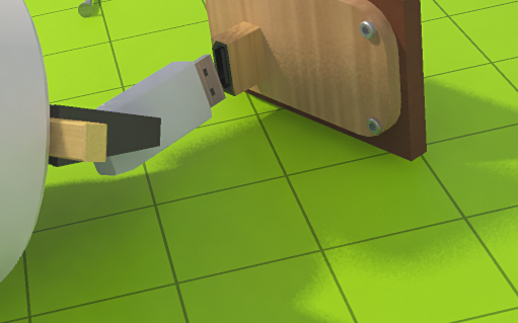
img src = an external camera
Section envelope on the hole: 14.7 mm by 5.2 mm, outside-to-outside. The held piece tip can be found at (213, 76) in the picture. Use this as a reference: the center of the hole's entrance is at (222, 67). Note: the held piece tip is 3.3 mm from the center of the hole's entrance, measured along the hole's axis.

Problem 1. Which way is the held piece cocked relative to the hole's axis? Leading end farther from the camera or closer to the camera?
Farther
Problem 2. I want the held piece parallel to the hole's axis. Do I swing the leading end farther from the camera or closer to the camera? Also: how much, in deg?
Closer, 6°
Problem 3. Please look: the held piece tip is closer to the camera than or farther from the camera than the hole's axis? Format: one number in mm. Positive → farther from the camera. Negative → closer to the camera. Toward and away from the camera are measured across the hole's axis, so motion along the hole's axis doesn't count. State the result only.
+1.2
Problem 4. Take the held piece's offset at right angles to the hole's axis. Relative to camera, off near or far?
Far
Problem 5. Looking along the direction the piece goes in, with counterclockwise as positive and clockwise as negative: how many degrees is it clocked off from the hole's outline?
15°
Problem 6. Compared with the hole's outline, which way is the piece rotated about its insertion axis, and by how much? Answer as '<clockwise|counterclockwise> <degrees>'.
counterclockwise 15
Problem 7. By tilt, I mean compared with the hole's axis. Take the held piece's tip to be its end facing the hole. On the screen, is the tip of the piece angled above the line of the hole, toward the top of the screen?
Yes
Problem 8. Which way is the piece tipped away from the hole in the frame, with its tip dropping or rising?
rising
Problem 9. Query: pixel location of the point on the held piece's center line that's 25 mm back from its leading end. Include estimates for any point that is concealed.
(154, 114)
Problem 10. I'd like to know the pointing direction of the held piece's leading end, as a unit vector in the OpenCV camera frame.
[0.68, -0.49, 0.54]
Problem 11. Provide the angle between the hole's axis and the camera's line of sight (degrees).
57°
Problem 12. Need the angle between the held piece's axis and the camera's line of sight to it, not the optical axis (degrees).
52°
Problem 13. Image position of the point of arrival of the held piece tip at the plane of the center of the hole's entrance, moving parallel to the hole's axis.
(222, 71)
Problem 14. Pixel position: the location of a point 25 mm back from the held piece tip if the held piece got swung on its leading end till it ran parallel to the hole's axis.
(147, 111)
